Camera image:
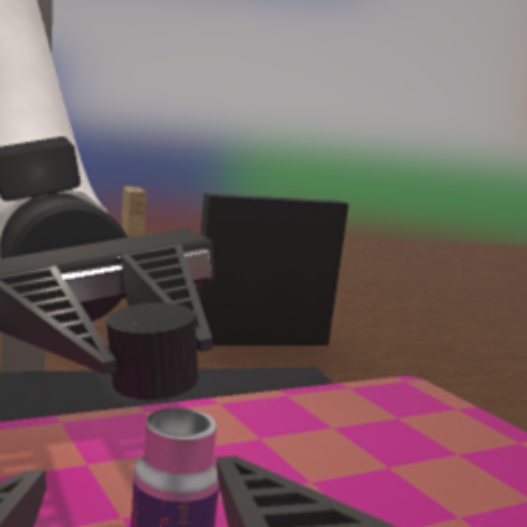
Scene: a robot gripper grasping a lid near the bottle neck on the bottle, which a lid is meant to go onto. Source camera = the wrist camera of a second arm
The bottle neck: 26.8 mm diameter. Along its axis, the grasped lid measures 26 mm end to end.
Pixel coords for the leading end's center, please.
(155, 380)
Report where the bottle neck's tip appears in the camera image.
(181, 421)
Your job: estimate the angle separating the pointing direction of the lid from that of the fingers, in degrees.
90.9 degrees
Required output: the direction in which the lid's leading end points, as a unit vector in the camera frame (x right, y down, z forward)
[0.04, 0.94, 0.35]
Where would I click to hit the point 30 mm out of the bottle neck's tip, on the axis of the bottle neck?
(187, 346)
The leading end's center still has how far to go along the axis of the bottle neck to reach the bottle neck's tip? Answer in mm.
10.5 mm
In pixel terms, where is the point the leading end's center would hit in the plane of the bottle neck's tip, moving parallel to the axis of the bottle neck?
(153, 405)
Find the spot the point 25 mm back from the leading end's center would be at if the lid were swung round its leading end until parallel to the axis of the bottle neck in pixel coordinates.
(160, 319)
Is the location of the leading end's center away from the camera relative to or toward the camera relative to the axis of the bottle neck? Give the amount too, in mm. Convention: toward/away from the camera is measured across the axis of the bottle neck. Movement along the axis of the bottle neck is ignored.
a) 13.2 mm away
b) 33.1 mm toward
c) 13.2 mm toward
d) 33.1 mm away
a
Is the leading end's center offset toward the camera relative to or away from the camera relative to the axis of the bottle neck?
away
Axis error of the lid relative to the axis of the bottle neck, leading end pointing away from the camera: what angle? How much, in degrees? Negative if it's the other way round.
3.5
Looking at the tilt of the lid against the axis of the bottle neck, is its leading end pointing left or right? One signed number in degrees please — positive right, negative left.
7.4
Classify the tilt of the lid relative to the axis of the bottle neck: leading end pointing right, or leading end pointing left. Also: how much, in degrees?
right, 7.4 degrees
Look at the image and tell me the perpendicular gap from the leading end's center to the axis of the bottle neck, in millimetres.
17.2 mm
